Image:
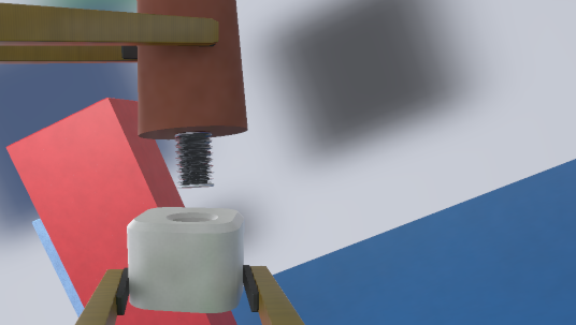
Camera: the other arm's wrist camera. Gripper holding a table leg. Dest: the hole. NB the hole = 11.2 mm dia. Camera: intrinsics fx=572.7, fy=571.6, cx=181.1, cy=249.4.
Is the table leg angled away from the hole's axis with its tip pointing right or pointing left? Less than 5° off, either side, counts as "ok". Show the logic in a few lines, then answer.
Tip at [195, 187]
30 mm back along its center line: [189, 69]
If it were straight, that would be at [195, 66]
The difference has a component of 5.5 px left
At about 4.0 px/mm, that's 5.5 / 4.0 = 1.4 mm
Its back end leans asin(1.4 / 30) = 3° that way, so its tip points right
Answer: ok

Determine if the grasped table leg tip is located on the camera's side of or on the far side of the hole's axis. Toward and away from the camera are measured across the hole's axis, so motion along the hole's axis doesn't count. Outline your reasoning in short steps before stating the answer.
Tip at [195, 187], hole at [191, 217]
Gap along the axis ≈ 7.2 mm
Pushed straight in, it lands at [196, 214]
Its miss has a component of 2.2 px away from the camera
Scale that way ≈ 0.69 px/mm
Offset = 2.2 / 0.69 = 3.2 mm
Answer: Far side

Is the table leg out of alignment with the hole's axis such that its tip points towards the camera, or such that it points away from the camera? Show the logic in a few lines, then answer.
If it were straight, the table leg would be seen about 83° from end-on
It's seen about 91° from end-on
Its back end leans 91 - 83 = 8° away from the camera, so its tip points towards the camera
Answer: Towards

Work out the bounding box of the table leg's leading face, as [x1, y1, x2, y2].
[177, 186, 214, 188]

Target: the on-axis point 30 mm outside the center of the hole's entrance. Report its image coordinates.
[191, 96]

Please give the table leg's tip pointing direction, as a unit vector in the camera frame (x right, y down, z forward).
[0.05, 0.99, 0.09]

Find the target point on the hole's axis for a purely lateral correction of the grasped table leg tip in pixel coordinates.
[191, 189]
